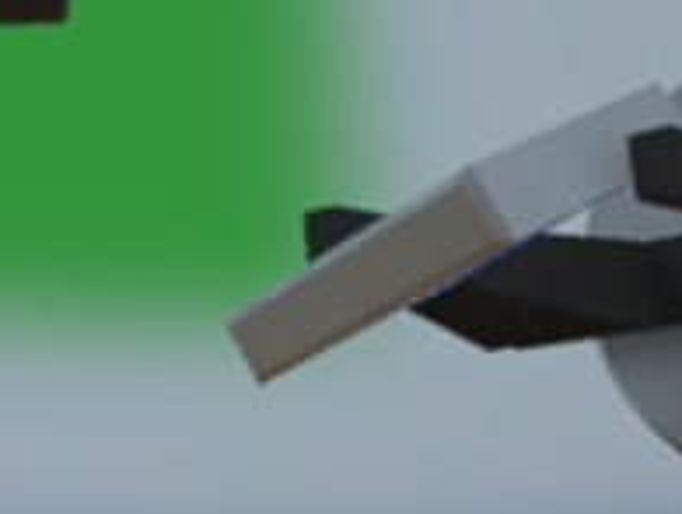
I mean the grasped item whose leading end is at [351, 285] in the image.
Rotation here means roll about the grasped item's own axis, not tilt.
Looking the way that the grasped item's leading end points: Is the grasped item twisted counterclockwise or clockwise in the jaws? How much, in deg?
clockwise, 16°
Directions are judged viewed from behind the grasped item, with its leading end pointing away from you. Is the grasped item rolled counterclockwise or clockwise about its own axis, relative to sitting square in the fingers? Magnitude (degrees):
clockwise, 16°
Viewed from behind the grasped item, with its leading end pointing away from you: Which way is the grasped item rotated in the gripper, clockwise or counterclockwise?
clockwise
